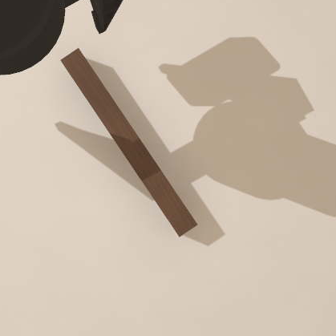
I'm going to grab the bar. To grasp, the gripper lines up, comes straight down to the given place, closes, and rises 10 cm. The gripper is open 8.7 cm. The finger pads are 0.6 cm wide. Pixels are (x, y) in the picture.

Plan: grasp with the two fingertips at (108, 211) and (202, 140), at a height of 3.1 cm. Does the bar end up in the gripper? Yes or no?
No
